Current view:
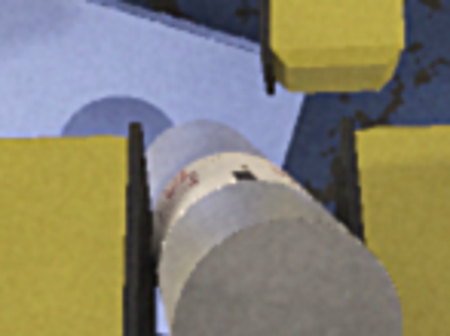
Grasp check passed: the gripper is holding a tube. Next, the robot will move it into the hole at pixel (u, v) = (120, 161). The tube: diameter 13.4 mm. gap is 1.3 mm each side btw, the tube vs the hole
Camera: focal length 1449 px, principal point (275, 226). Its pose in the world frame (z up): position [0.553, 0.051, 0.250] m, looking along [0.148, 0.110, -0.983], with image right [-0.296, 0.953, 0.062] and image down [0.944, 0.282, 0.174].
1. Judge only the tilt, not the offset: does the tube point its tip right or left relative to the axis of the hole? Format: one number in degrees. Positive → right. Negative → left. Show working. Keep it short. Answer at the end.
Tip at (200, 180)
50 mm back along its center line: (246, 261)
If it were straight, that would be at (208, 277)
The difference has a component of 38.3 px right
At about 13.57 px/mm, that's 38.3 / 13.57 = 2.8 mm
Its back end leans asin(2.8 / 50) = 3° that way, so its tip points left
So: -3
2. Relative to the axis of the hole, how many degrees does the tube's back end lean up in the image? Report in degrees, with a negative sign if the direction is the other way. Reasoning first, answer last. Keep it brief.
Tip at (200, 180)
50 mm back along its center line: (246, 261)
If it were straight, that would be at (208, 277)
The difference has a component of 16.1 px up in the image
At about 13.26 px/mm, that's 16.1 / 13.26 = 1.2 mm
Its back end leans asin(1.2 / 50) = 1° that way, so its tip points down in the image
So: 1
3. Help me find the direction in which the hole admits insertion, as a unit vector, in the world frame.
[0.00, 0.00, -1.00]
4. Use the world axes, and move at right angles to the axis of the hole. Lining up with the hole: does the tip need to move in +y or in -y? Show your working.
Move right ≈ -9.5 mm, along [-0.30, 0.95, 0.00]
Move down in the image ≈ 0.5 mm, along [0.95, 0.30, 0.00]
y: -9.5 × 0.95 + 0.5 × 0.3 = -8.9 mm
So: -y
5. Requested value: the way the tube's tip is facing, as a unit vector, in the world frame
[0.04, -0.05, -1.00]
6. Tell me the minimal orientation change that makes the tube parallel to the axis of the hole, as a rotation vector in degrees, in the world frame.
[3, 2, 0]
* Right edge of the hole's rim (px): (186, 160)
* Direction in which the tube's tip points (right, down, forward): [-0.12, -0.15, 0.98]
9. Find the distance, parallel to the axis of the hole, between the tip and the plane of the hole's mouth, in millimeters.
Can't tell exactly when looking along the axis: roughly 8 to 27 mm. A side view would settle it.
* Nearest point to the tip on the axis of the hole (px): (111, 186)
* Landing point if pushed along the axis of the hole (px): (198, 156)
